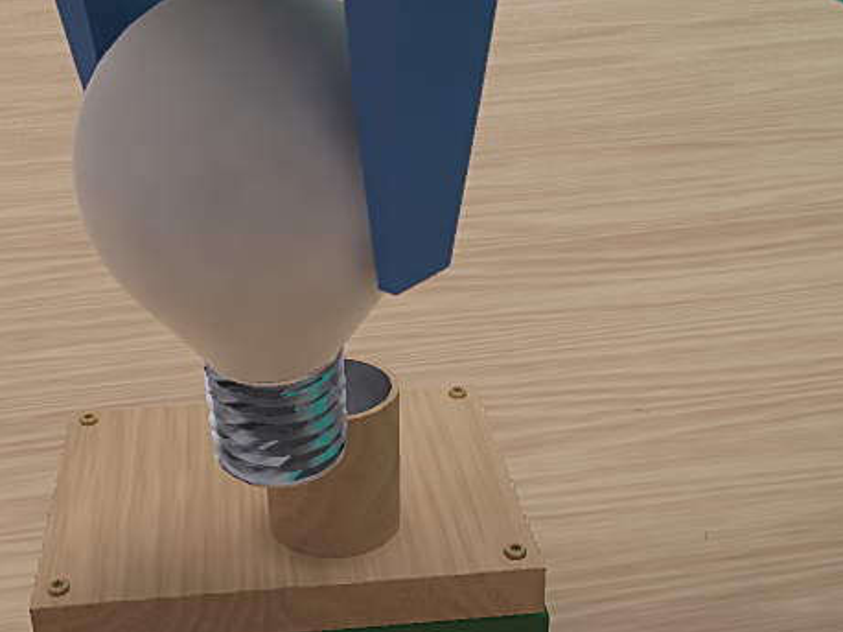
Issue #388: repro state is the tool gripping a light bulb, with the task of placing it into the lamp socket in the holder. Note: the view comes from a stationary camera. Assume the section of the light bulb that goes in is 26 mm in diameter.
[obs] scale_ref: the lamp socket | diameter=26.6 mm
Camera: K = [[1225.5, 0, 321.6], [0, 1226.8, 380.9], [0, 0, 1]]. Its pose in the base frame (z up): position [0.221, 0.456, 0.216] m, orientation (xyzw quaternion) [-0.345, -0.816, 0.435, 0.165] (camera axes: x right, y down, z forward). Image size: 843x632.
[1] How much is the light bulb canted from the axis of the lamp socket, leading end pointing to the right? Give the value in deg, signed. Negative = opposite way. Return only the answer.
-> 1
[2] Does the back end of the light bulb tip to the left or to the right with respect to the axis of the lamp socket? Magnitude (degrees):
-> left, 1°
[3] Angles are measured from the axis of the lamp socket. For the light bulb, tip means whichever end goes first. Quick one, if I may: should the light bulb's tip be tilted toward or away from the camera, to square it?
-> Toward
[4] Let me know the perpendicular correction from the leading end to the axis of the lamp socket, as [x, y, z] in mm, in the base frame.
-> [-26.7, -13.9, -3.1]
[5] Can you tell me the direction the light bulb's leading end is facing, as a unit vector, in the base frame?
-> [-0.06, -0.04, -1.00]
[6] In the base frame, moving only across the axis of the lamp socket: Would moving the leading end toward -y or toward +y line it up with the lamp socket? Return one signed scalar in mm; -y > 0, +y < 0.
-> 14
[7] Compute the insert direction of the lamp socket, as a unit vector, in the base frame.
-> [0.07, 0.09, -0.99]
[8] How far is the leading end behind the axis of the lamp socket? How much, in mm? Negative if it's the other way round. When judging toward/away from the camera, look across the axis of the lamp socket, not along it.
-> -28
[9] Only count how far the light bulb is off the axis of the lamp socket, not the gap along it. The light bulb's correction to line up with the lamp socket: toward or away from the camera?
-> Away
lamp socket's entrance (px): (329, 386)
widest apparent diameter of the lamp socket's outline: 124 px
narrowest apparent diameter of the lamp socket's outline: 59 px
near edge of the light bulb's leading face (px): (282, 488)
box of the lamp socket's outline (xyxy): [267, 358, 391, 417]
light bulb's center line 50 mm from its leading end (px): (260, 219)
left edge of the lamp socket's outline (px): (267, 390)
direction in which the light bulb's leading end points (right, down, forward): [0.05, 0.78, 0.62]
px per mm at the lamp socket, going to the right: 4.7
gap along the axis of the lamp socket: 3 mm
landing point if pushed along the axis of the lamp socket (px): (282, 459)
